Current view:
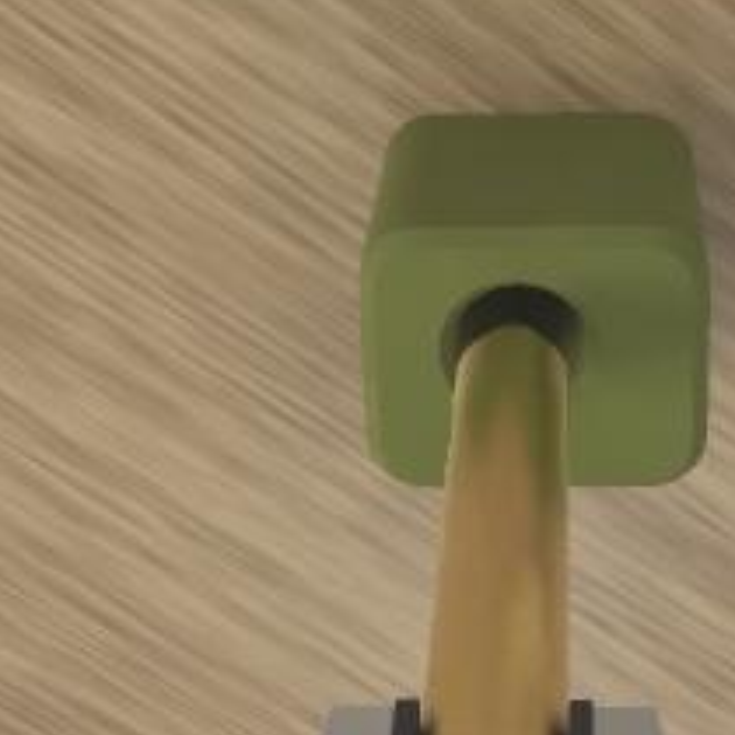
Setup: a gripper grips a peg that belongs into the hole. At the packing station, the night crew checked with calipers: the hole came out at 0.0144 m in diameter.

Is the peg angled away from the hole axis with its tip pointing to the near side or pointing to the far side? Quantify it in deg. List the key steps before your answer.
Tip at (513, 345)
50 mm back along its center line: (498, 656)
If it were straight, that would be at (496, 656)
The difference has a component of 0.3 px to the near side
At about 10.16 px/mm, that's 0.3 / 10.16 = 0.0 mm
Its tail end leans asin(0.0 / 50) = 0° that way
Answer: 0°

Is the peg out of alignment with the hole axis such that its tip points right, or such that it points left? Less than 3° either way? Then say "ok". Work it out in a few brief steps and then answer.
Tip at (513, 345)
50 mm back along its center line: (498, 656)
If it were straight, that would be at (496, 656)
The difference has a component of 2.5 px right
At about 12.38 px/mm, that's 2.5 / 12.38 = 0.2 mm
Its tail end leans asin(0.2 / 50) = 0° that way
Answer: ok

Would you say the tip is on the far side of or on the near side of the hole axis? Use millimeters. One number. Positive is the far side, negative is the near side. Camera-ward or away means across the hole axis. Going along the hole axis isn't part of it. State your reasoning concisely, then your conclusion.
Tip at (513, 345), hole at (519, 350)
Gap along the axis ≈ 1.7 mm
Pushed straight in, it lands at (514, 337)
Its miss has a component of 12.9 px to the near side
Scale that way ≈ 8.34 px/mm
Offset = 12.9 / 8.34 = 1.5 mm
Answer: -1.5

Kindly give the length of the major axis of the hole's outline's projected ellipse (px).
136 px

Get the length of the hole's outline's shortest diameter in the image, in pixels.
119 px

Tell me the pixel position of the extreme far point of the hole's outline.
(516, 409)

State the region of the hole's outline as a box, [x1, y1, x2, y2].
[452, 290, 587, 409]

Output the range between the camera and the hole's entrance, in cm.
21.1 cm

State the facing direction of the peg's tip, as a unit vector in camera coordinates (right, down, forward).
[0.02, -0.36, 0.93]

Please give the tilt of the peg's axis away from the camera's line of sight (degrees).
30°
